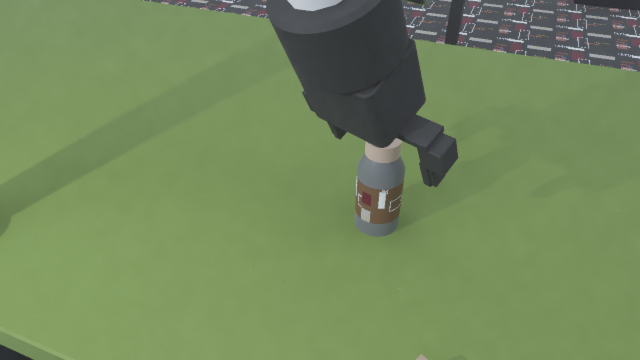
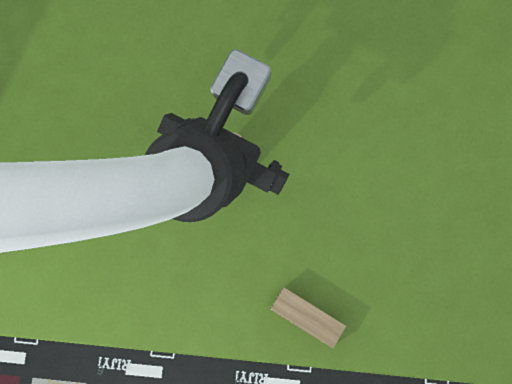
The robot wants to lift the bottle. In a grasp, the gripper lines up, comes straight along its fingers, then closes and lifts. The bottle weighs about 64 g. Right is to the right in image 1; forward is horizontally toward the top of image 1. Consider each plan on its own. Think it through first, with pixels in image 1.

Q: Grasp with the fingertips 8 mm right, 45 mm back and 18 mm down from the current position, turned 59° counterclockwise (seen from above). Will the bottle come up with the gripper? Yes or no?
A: Open fingertips: (346, 217) and (451, 198)
Their height above the table: 54 mm
Way in: clear.
Between the pads: nothing. They close 23 mm to the side of it.
Answer: No

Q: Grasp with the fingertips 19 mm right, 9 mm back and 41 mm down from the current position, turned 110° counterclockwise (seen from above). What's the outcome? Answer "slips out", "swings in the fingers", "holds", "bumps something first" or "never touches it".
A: Open fingertips: (389, 231) and (418, 171)
Their height above the table: 31 mm
Way in: clear.
The fingers overlap it by 7 mm from their tips.
They meet a corner or a slope.
That's too steep for friction to hold.
Answer: slips out

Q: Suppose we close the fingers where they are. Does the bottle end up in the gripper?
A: Open fingertips: (346, 133) and (429, 175)
Their height above the table: 72 mm
Way in: clear.
The fingers overlap it by 21 mm from their tips.
Width at the pads: 30 mm
Once gripped, the pads press on it about 30° from head-on.
Weight: about 64 g
Center of mass: (379, 186)
The pads can hold that.
Answer: Yes

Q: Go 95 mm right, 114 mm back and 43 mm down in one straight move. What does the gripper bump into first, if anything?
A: Path of the gripper's tip: (385, 153) to (540, 304)
Height above the table: 72 mm to 29 mm
After 25 mm, a finger hits the bottle at (361, 157).
Answer: The bottle

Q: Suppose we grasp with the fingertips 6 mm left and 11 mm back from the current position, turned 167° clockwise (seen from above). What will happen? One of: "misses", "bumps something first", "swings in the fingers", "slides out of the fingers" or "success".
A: Open fingertips: (332, 145) and (429, 178)
Their height above the table: 72 mm
Way in: clear.
The fingers overlap it by 20 mm from their tips.
Width at the pads: 30 mm
Once gripped, the pads press on it about 25° from head-on.
Weight: about 64 g
Center of mass: (379, 186)
The pads can hold that.
Answer: success

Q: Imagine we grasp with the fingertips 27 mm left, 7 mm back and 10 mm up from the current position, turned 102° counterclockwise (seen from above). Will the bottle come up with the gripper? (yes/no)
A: Open fingertips: (322, 176) and (376, 124)
Their height above the table: 82 mm
Way in: clear.
The fingers overlap it by 10 mm from their tips.
They meet a corner or a slope.
That's too steep for friction to hold.
Answer: no
